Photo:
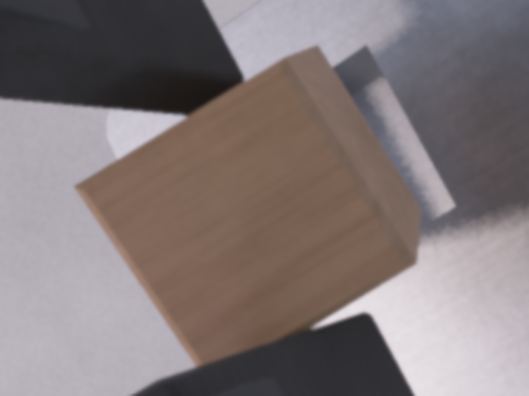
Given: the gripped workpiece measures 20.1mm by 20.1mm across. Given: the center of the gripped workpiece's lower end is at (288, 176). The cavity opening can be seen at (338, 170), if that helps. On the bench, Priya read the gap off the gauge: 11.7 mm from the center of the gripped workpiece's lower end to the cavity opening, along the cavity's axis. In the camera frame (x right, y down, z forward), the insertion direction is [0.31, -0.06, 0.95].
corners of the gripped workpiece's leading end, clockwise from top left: (164, 148), (316, 55), (411, 204), (262, 295)
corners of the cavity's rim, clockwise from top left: (227, 137), (366, 44), (455, 206), (310, 293)
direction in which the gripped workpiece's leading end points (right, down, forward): [-0.07, -0.14, 0.99]
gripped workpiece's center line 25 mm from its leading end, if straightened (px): (146, 194)
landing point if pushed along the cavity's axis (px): (338, 170)

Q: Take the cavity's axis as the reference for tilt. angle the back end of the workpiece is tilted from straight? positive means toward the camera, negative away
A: +21°

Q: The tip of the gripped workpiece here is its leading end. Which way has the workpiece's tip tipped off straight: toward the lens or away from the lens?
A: Away from the lens, by 21°.

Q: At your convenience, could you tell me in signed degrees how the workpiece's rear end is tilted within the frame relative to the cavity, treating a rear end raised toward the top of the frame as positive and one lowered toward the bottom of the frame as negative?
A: -7°
